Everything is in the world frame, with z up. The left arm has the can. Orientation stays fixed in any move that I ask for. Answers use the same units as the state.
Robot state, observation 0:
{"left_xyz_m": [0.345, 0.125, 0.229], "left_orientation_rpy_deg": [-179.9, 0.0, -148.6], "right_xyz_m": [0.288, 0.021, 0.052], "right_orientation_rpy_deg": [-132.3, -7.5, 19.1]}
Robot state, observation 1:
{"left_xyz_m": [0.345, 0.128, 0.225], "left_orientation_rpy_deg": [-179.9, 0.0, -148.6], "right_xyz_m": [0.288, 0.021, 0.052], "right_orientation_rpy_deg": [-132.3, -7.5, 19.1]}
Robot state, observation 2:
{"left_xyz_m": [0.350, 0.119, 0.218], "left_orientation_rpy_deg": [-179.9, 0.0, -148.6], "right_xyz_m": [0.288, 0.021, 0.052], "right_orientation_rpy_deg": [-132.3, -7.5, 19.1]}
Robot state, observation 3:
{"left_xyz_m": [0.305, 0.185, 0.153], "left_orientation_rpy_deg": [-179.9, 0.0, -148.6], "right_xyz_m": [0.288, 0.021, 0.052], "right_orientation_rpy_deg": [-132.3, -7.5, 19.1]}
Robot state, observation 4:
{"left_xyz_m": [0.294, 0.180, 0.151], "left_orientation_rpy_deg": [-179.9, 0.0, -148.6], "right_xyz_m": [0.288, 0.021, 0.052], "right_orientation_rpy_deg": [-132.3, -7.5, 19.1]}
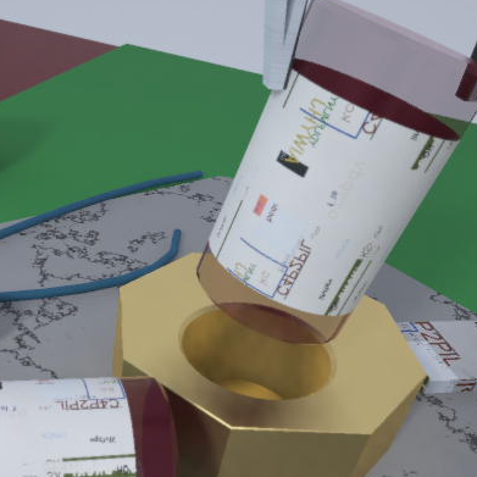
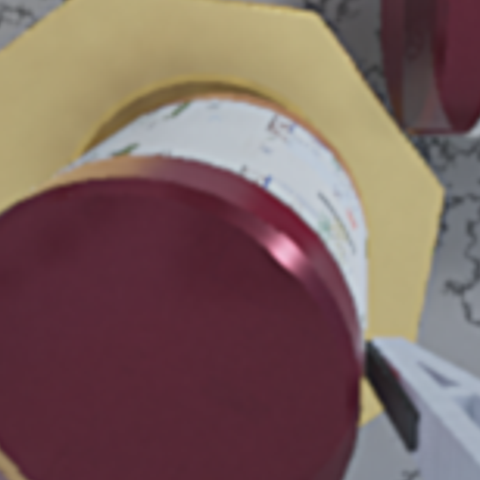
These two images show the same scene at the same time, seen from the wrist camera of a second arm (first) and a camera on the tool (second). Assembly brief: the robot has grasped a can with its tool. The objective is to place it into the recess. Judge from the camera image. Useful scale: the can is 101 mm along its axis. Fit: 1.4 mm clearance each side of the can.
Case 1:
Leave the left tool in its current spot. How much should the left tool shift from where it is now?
[0.000, 0.000, 0.000]
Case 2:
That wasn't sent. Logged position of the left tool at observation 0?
[0.345, 0.125, 0.229]
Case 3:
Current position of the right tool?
[0.288, 0.021, 0.052]
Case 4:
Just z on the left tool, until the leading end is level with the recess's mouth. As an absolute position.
[0.294, 0.180, 0.126]
